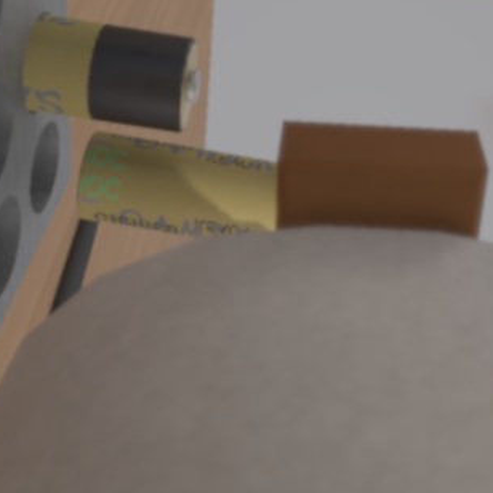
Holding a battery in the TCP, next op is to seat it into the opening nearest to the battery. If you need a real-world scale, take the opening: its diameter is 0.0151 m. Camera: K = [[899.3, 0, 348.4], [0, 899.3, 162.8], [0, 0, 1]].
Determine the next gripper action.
It's lined up and straight, so guide it straight in.
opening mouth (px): (45, 167)
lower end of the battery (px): (87, 173)
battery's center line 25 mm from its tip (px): (242, 200)
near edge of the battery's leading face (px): (78, 172)
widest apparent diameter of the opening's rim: 94 px
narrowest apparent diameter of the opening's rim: 25 px
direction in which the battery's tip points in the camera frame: [-0.98, -0.17, -0.08]
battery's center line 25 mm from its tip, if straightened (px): (243, 196)
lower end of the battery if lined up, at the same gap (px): (87, 173)
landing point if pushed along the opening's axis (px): (45, 167)
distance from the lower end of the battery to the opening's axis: 0.3 mm
